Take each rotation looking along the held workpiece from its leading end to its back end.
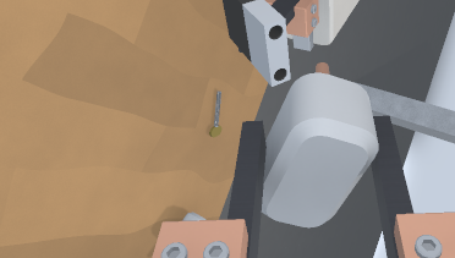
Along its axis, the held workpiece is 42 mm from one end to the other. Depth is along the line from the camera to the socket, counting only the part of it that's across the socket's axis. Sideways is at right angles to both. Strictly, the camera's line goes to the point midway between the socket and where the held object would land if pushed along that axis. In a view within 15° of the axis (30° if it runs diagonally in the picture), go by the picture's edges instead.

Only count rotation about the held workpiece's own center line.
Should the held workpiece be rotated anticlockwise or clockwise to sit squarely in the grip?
Clockwise
